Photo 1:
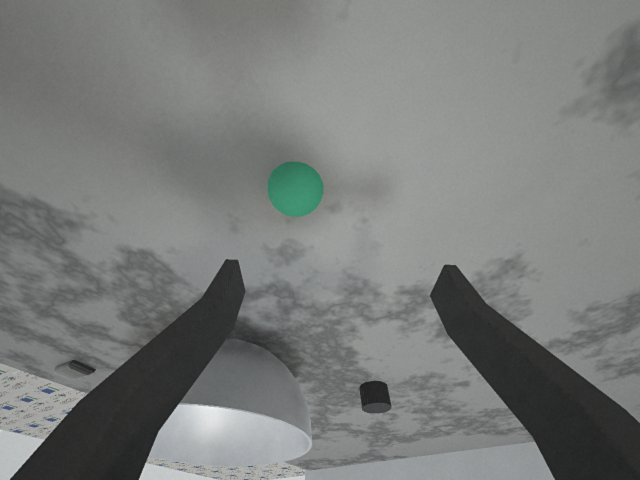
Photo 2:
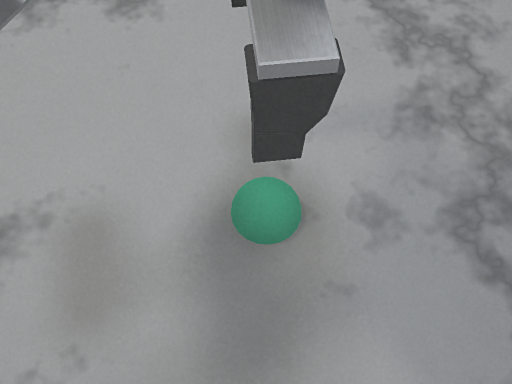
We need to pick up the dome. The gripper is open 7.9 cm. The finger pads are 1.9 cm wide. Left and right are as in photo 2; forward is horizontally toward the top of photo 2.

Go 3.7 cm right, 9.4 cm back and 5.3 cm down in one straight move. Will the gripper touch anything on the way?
No.
